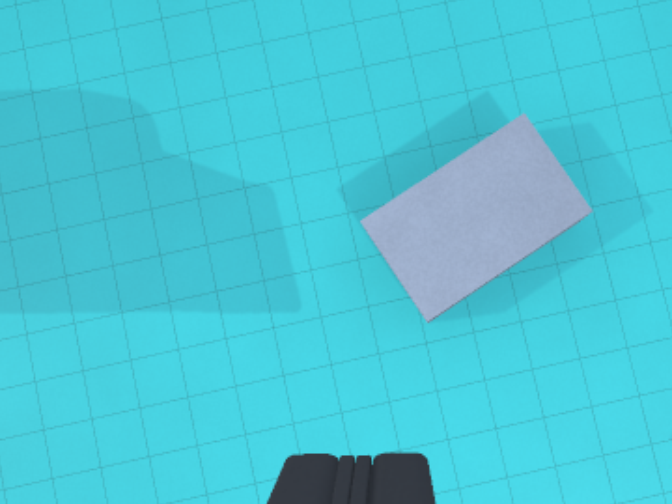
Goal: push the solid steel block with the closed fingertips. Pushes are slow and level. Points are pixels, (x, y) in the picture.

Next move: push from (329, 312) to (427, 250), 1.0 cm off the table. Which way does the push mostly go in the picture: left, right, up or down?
right

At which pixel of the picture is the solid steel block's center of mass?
(474, 222)

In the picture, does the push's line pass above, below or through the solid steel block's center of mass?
Through it

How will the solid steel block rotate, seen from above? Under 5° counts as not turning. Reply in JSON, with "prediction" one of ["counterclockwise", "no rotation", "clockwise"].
{"prediction": "no rotation"}
